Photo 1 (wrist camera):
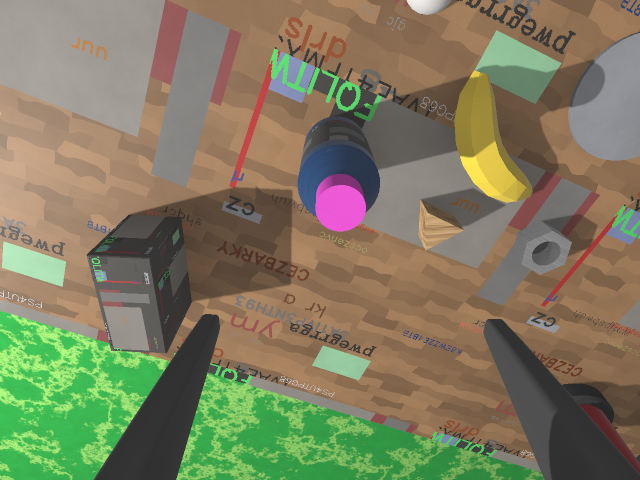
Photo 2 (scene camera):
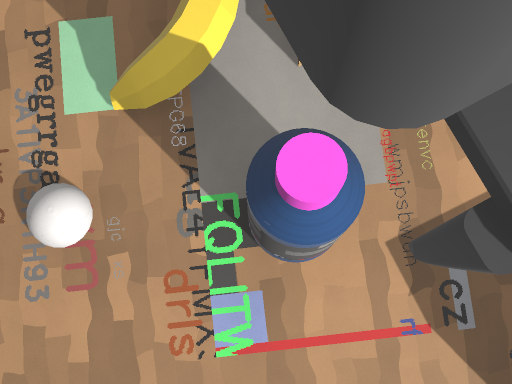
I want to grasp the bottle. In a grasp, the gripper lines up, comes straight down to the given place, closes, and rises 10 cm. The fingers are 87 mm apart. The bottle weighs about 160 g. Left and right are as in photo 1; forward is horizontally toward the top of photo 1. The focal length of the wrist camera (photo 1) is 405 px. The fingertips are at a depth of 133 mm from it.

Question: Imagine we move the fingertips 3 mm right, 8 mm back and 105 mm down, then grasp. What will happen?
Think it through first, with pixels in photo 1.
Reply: Open fingertips: (268, 214) and (422, 216)
Their height above the table: 121 mm
Way in: clear.
The fingers overlap it by 3 mm from their tips.
Width at the pads: 26 mm
Once gripped, the pads press on it about 10° from head-on.
Weight: about 160 g
Center of mass: (337, 168), 5 mm horizontally from the middle of where it's gripped
The pads can hold that.
Answer: It's held firmly, and lifts cleanly.

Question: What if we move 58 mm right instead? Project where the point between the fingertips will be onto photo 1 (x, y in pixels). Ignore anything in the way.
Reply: (530, 325)

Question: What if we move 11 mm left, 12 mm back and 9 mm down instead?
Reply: (317, 333)

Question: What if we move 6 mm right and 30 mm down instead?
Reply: (361, 274)

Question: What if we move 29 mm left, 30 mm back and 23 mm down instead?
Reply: (276, 344)

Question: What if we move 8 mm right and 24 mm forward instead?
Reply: (382, 261)

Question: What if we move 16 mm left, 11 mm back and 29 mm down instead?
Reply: (307, 299)

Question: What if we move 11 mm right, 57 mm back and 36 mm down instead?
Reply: (365, 370)

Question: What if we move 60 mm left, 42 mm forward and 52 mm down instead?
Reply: (194, 154)
